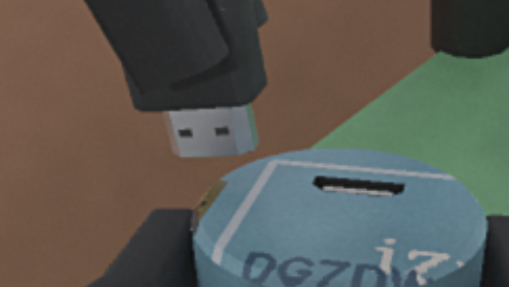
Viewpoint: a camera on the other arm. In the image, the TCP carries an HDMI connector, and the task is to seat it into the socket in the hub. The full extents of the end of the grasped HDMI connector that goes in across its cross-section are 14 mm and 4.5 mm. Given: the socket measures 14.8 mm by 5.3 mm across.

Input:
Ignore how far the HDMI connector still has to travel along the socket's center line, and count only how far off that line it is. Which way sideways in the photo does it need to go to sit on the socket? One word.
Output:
right
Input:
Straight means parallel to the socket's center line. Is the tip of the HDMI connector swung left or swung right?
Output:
It's swung right.
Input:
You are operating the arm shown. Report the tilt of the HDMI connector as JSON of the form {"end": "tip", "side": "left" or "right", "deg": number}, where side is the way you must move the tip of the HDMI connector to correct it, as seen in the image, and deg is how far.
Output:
{"end": "tip", "side": "left", "deg": 8}
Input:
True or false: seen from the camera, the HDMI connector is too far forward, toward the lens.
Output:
False
